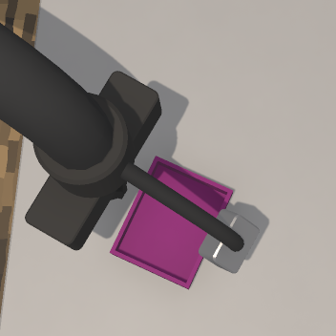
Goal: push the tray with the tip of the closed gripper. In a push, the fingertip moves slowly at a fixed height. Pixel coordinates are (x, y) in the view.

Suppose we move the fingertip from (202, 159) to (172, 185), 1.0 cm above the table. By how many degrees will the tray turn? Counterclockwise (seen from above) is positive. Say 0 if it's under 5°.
8
